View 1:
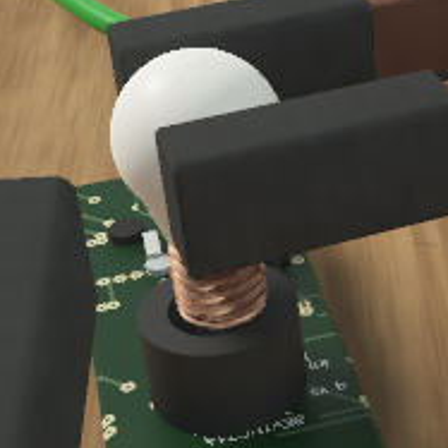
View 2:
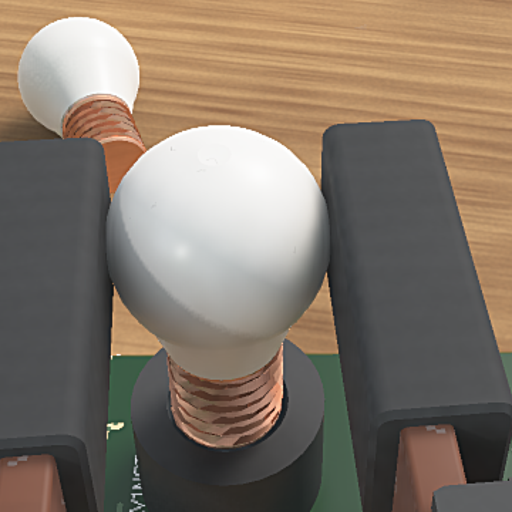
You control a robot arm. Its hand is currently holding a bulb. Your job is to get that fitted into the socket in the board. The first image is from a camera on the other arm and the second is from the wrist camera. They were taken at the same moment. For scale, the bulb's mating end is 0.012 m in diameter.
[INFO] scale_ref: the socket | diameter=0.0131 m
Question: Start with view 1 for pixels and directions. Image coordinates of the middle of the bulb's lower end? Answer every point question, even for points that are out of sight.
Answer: x=223, y=303

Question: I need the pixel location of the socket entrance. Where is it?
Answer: x=217, y=305

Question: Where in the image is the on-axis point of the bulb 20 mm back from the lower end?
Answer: x=204, y=171

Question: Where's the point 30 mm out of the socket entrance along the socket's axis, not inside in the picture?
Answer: x=187, y=101

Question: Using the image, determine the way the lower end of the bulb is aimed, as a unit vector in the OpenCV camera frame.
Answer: [0.05, 0.88, 0.48]

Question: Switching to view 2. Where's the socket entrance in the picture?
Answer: x=227, y=399

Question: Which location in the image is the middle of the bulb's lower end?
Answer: x=227, y=404

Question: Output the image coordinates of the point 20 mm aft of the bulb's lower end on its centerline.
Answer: x=220, y=276

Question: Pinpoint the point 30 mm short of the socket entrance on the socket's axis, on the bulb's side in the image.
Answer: x=217, y=196

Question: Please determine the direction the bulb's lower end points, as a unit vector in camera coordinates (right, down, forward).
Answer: [-0.01, 0.78, 0.63]

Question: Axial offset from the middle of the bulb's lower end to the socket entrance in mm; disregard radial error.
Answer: 0.2 mm

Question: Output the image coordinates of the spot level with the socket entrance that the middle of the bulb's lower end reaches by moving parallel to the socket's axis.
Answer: x=227, y=405

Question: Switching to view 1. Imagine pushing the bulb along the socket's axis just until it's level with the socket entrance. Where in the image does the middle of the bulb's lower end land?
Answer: x=223, y=304

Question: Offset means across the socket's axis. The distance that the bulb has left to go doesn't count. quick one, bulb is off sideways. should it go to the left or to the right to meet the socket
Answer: to the left

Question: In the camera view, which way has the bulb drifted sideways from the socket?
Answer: To the right

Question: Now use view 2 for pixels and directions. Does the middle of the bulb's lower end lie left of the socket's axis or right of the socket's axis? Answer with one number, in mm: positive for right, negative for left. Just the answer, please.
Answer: -0.1
